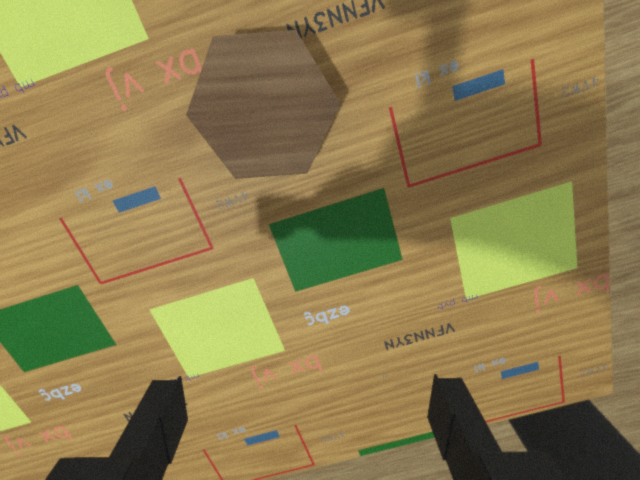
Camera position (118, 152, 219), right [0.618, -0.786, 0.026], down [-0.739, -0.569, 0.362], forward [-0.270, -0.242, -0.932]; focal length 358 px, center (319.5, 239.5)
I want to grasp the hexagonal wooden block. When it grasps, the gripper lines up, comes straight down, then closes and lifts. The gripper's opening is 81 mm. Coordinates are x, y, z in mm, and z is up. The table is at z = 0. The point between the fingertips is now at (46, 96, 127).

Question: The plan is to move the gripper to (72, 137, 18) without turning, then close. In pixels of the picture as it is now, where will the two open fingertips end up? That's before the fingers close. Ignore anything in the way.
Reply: (208, 185) and (351, 187)

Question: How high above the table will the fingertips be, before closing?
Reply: 18 mm

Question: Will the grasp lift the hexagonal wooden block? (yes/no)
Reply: no

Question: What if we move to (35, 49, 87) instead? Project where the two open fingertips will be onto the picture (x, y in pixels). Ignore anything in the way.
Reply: (288, 394) and (458, 392)

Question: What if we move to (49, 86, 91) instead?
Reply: (238, 339) and (427, 338)
